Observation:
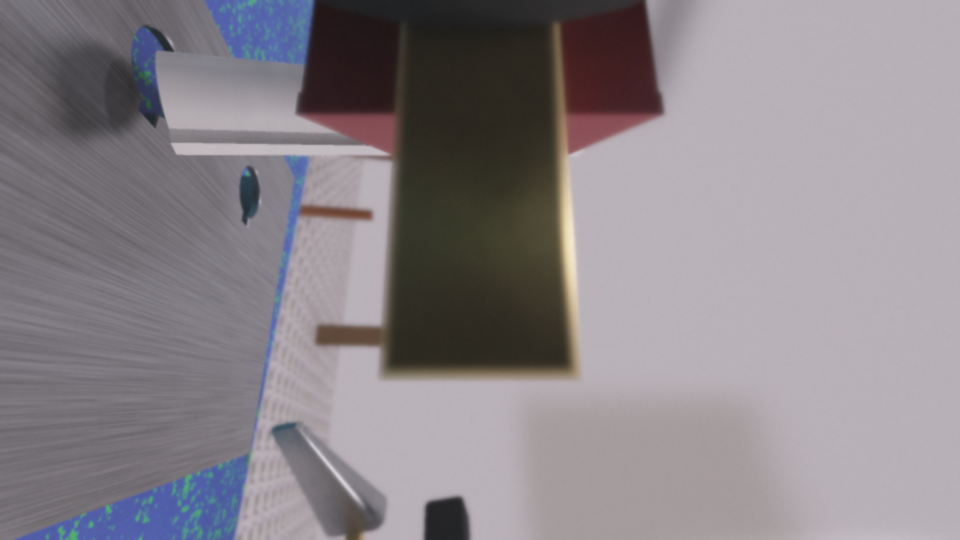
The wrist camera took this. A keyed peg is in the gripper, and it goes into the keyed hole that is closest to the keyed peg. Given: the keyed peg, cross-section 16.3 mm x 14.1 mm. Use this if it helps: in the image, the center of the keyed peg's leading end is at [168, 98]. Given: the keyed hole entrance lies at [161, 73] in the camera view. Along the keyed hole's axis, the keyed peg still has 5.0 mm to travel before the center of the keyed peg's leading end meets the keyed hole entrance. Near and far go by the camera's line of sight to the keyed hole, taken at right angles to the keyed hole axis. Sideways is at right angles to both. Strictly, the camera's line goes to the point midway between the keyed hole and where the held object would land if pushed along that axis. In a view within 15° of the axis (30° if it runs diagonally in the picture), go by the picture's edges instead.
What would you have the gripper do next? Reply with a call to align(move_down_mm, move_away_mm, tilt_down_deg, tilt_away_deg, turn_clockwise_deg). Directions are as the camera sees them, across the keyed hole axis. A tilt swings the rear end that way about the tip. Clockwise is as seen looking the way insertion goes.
align(-3.9, 8.2, 3, -20, 3)

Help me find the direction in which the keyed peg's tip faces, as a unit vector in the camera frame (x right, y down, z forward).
[-0.89, 0.12, -0.45]

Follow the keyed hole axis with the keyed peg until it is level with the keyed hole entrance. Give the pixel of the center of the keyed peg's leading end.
[134, 94]
